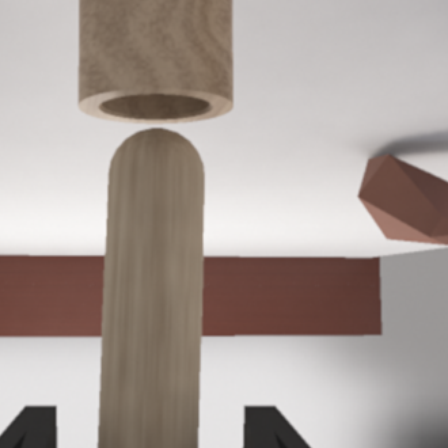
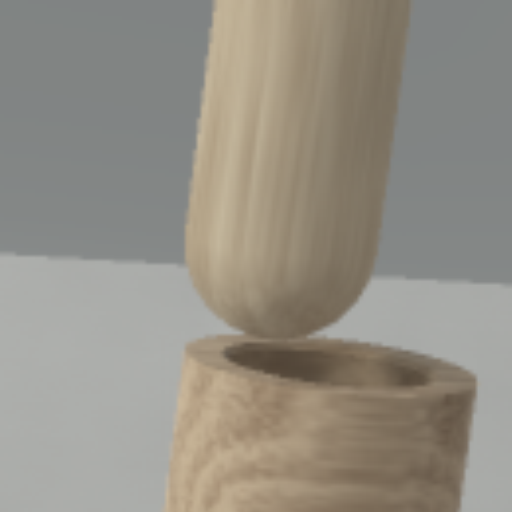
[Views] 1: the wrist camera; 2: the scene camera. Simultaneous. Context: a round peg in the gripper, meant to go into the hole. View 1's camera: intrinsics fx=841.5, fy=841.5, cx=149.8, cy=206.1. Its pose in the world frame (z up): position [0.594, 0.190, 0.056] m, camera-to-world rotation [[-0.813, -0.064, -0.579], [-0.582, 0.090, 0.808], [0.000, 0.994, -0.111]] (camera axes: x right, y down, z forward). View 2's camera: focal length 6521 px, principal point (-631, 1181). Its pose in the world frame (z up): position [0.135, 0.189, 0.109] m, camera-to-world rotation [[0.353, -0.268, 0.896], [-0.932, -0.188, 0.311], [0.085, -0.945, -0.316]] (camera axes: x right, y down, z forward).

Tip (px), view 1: (158, 129)
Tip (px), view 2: (268, 336)

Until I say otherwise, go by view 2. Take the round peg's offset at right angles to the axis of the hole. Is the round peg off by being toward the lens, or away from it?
Toward the lens, 2 mm.

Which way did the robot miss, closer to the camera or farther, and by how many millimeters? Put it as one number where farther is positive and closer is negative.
-2 mm
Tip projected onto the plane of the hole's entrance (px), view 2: (265, 363)

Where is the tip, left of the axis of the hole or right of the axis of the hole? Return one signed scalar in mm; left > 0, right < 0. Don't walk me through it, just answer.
+4

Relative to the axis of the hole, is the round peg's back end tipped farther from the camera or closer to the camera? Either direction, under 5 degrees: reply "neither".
neither

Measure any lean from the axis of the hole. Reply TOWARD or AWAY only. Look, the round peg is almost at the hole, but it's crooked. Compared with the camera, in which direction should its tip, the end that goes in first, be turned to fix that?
AWAY
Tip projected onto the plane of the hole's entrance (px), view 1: (158, 116)
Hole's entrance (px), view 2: (330, 364)
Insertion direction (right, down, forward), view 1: [0.00, -0.99, 0.11]
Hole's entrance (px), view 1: (155, 107)
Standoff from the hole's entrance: 2 mm
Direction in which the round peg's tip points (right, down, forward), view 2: [-0.09, 0.95, 0.28]
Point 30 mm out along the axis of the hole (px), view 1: (156, 364)
